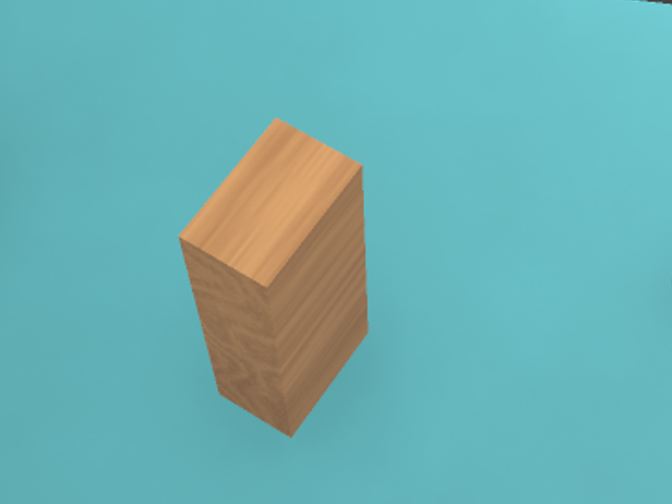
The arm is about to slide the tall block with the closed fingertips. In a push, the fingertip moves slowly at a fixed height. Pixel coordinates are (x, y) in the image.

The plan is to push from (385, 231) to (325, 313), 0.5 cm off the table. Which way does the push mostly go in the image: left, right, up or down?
down

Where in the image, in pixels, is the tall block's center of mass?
(284, 289)

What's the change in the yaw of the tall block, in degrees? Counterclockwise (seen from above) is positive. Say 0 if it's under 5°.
0
